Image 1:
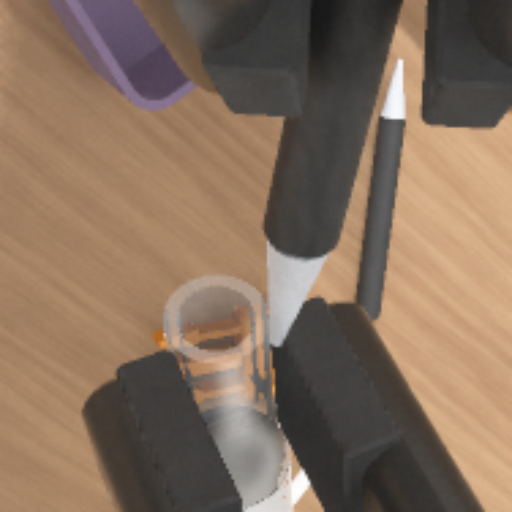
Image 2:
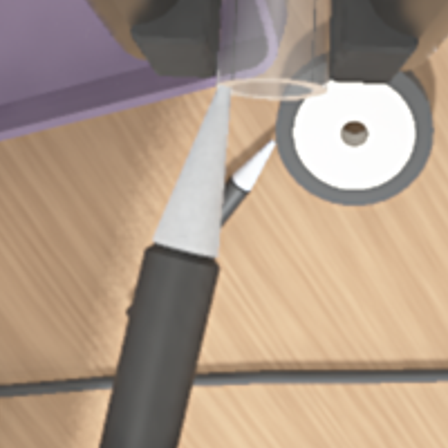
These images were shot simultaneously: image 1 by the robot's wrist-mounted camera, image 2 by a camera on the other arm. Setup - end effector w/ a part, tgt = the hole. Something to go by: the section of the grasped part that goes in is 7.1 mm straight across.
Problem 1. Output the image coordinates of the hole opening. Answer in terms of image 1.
(215, 318)
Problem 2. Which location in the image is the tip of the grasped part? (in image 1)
(276, 341)
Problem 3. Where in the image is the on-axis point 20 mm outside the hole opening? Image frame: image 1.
(206, 213)
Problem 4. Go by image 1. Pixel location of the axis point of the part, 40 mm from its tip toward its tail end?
(339, 70)
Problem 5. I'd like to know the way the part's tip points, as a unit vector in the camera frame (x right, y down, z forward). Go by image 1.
[-0.25, 0.77, 0.58]
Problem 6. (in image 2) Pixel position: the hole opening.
(272, 89)
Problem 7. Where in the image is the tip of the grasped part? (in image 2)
(225, 86)
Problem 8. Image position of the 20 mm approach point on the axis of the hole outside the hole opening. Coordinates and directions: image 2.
(265, 270)
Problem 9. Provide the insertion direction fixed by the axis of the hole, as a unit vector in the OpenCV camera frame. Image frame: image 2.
[0.02, -0.98, 0.22]
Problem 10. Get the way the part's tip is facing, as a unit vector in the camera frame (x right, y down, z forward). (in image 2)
[0.23, -0.96, 0.16]
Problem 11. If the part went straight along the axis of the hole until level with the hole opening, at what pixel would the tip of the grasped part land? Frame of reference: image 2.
(225, 76)
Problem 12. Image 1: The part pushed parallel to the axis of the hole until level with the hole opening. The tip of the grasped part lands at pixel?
(276, 346)
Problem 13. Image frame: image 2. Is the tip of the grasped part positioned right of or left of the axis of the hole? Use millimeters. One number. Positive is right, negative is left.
-5.1
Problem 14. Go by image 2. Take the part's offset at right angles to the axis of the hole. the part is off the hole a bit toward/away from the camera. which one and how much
toward, 6.3 mm
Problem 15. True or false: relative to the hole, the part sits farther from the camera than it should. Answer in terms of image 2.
False
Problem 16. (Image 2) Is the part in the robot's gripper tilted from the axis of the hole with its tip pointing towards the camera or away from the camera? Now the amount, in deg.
Towards, 4 deg
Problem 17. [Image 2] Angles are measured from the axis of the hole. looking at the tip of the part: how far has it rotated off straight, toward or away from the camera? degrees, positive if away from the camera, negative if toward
-4°
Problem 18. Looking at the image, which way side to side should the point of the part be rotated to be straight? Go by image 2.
Left
